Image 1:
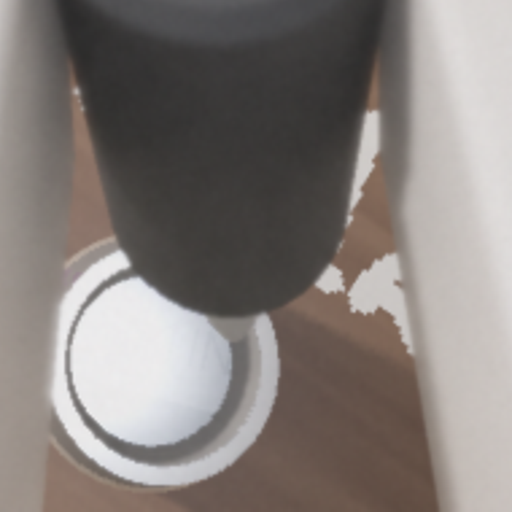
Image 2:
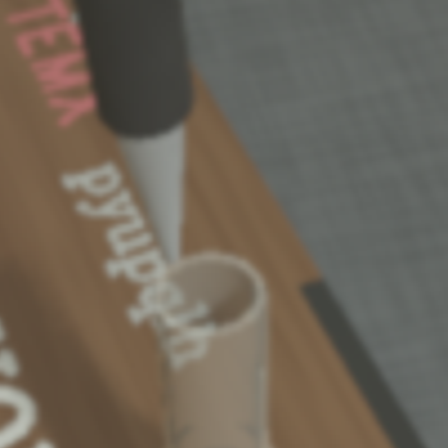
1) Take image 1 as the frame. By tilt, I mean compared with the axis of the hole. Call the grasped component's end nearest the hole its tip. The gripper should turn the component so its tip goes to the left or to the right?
So the tip goes to the left.
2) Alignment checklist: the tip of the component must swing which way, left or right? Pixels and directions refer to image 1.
left
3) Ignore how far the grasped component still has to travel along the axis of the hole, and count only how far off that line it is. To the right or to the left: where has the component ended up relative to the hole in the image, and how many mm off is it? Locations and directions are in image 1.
To the right, 5.0 mm
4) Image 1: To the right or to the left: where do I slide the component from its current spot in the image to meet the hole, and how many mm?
To the left, 5.0 mm
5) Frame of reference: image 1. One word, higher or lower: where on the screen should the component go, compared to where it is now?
lower
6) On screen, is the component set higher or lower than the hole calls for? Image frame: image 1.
higher
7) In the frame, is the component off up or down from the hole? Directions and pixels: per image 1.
up
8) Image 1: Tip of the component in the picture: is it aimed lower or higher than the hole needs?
lower
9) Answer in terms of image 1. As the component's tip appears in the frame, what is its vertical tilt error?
Tip tilted down
